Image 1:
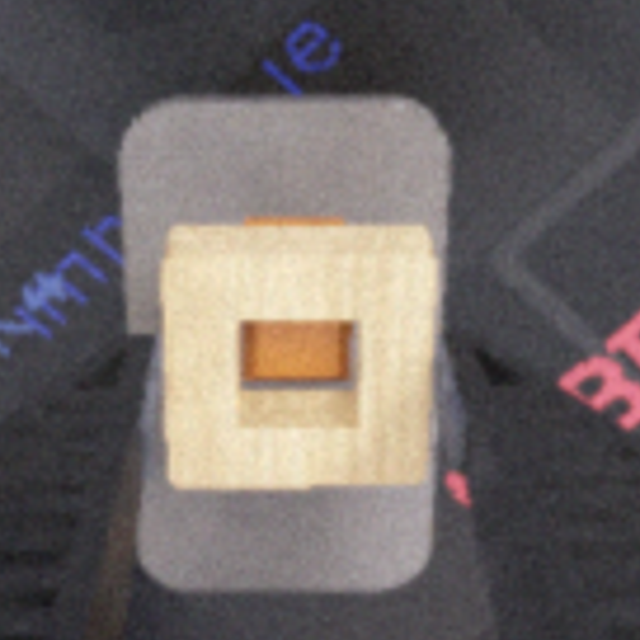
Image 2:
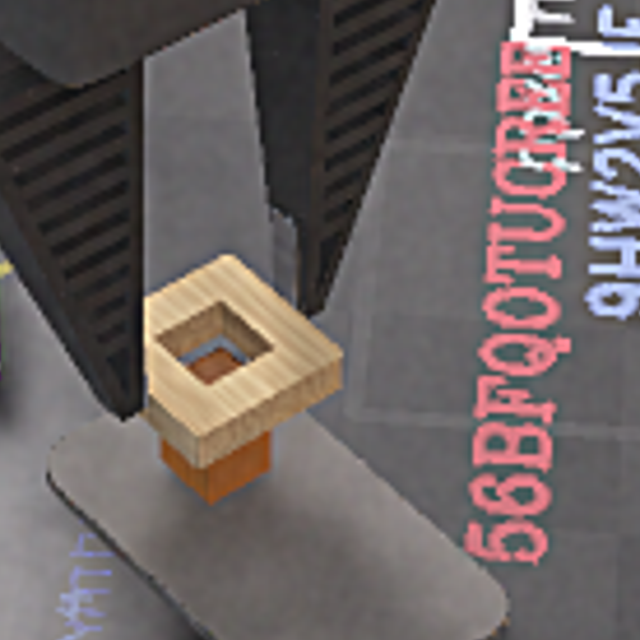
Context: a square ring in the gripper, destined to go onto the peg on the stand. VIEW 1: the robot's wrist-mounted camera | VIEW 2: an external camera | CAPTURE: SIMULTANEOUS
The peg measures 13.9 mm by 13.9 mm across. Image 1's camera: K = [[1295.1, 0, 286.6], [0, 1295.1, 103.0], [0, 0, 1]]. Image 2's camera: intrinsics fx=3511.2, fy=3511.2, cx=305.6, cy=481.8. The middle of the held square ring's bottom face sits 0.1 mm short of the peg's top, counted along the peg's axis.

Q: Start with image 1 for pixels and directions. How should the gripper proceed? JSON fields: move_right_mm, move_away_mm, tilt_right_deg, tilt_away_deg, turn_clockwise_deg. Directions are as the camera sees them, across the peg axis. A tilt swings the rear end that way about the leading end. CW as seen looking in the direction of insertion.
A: {"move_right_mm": 0.0, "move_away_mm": 0.3, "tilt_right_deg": 0, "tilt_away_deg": 0, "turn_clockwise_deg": 0}
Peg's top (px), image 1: [297, 341]
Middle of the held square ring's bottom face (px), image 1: [297, 339]
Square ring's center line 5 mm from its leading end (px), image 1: [298, 360]
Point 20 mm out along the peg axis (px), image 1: [301, 433]
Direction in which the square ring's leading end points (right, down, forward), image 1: [-0.01, -0.34, 0.94]
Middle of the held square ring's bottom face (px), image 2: [214, 376]
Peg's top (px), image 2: [215, 378]
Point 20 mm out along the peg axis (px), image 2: [215, 294]
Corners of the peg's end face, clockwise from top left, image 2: [172, 375], [220, 348], [258, 382], [210, 409]
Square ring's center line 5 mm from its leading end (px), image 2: [214, 356]
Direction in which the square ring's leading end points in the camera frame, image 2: [-0.01, 0.68, 0.73]
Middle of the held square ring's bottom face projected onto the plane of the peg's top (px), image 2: [214, 377]
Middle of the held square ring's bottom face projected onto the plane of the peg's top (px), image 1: [297, 339]
